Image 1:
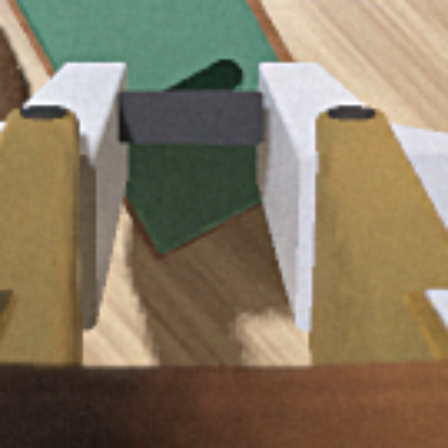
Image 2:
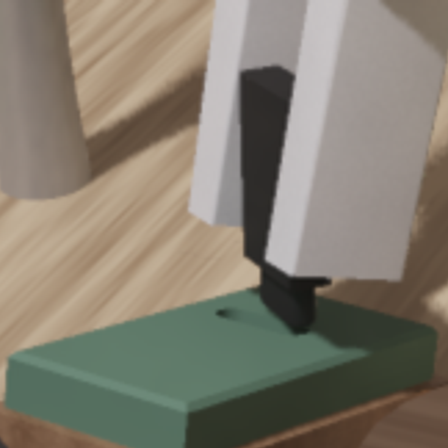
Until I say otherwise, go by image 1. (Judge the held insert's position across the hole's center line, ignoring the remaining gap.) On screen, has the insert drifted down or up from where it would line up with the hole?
Down
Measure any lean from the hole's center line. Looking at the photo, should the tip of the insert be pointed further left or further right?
It should be pointed further left.
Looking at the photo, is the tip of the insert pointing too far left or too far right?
It's pointing too far right.
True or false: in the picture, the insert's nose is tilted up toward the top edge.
False
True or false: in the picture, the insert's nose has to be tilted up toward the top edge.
True
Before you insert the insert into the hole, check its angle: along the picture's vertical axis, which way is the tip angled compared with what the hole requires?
Down
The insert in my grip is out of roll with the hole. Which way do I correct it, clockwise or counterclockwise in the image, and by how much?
Counterclockwise, by 29°.
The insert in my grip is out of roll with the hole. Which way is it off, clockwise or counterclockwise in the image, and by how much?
Clockwise, by 29°.
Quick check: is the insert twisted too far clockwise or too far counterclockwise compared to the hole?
clockwise
